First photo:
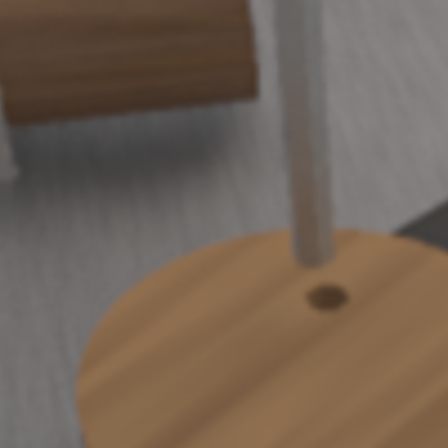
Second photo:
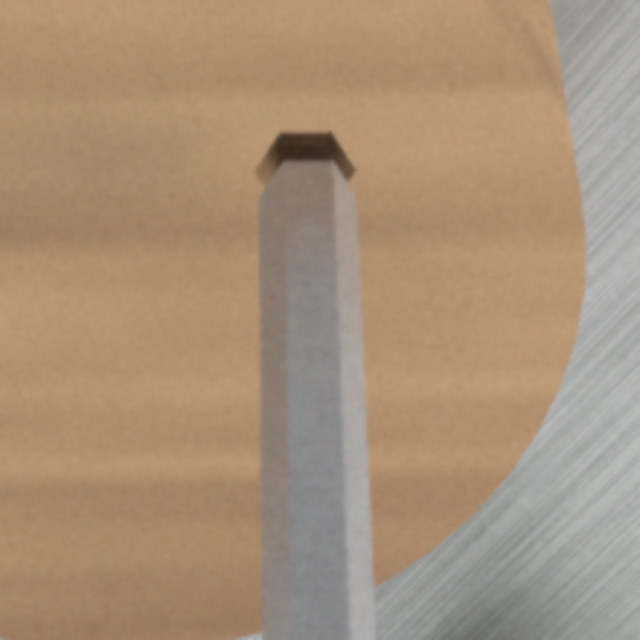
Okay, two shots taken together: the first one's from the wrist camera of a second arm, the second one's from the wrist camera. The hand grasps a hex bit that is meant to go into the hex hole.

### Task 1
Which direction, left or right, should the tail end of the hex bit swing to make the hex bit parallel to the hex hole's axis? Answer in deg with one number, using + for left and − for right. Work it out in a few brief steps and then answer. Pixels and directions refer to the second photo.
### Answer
Tip at (307, 194)
30 mm back along its center line: (316, 531)
If it were straight, that would be at (325, 530)
The difference has a component of 9.8 px left
At about 19.25 px/mm, that's 9.8 / 19.25 = 0.5 mm
Its tail end leans asin(0.5 / 30) = 1° that way, so its tip points right
Final answer: -1

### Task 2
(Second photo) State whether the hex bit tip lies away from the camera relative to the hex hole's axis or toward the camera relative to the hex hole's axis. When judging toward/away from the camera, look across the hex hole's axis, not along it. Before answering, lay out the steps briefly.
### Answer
The second photo: tip at (307, 194), hex hole at (305, 171)
The first photo: tip at (314, 257), hex hole at (327, 297)
Let g be the gap along the axis, d the offset away from the second photo's camera, and s the offset to the right in the second photo
s ≈ 0.1 mm
In the second photo it looks 1.3 mm out along the axis: 0.55 g + 0.83 d = 1.3
In the first photo it looks 5.0 mm out along the axis: 0.78 g - 0.41 d + 0.48 s = 5.0
Solving: g = 5.3 mm, d = -2.0 mm
Final answer: Toward

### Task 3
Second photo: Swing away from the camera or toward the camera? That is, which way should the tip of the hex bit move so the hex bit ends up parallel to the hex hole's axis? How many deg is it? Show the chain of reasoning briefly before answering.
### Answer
If it were straight, the hex bit would be seen about 34° from end-on
It's seen about 34° from end-on
Its tail end leans 34 - 34 = 0°
Final answer: 0°
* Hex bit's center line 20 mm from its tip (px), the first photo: (304, 121)
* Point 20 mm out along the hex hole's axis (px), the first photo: (320, 165)
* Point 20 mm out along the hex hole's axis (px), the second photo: (316, 377)
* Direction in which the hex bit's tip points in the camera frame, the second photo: [0.00, -0.78, 0.63]
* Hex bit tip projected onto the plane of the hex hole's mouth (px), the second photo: (304, 142)
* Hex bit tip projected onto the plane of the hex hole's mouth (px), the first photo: (315, 291)
